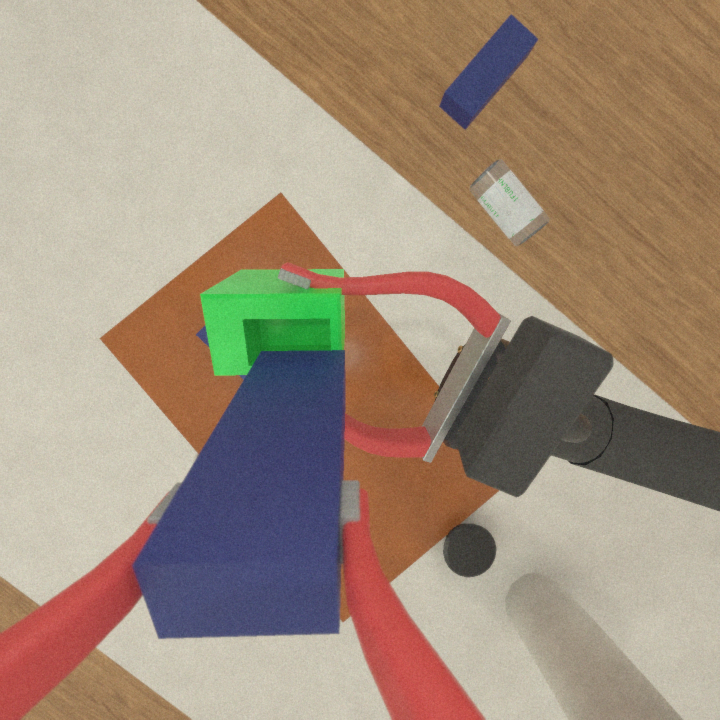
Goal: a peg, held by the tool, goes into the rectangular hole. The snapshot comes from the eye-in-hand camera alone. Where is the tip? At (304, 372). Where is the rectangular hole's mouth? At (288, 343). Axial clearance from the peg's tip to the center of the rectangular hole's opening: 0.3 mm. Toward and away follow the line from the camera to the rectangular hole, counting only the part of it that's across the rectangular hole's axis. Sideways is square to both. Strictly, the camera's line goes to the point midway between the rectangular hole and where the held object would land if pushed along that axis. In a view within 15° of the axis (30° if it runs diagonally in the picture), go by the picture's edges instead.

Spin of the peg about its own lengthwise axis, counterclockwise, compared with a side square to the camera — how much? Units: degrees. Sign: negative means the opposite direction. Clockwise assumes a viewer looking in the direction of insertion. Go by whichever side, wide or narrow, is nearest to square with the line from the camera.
17
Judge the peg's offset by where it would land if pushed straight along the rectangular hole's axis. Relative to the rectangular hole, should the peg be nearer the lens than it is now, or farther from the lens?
Nearer
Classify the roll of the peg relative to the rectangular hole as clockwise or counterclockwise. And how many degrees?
0 deg
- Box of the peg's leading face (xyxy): [261, 350, 345, 394]
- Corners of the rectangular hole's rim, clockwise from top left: (242, 319), (329, 318), (331, 365), (248, 366)
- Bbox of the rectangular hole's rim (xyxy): [242, 318, 331, 366]
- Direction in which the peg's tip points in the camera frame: [-0.02, -0.40, 0.92]
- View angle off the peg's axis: 26 deg
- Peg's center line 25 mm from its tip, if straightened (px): (297, 397)
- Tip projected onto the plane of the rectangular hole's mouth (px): (304, 372)
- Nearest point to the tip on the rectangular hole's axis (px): (288, 343)
